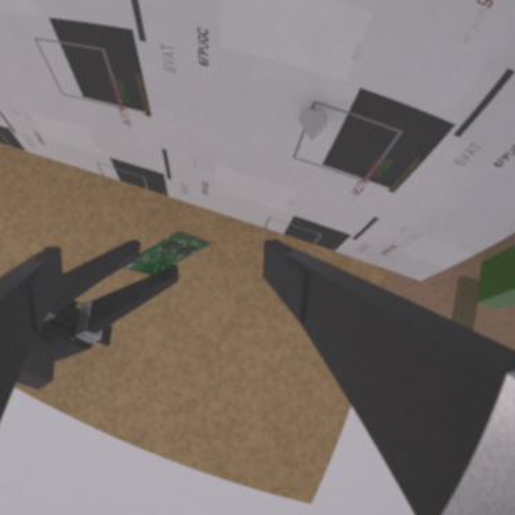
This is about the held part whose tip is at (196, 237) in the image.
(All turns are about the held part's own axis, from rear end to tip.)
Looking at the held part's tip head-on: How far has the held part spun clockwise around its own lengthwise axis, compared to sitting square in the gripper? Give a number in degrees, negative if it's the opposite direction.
-16
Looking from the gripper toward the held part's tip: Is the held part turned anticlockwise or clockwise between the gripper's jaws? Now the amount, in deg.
16 degrees clockwise
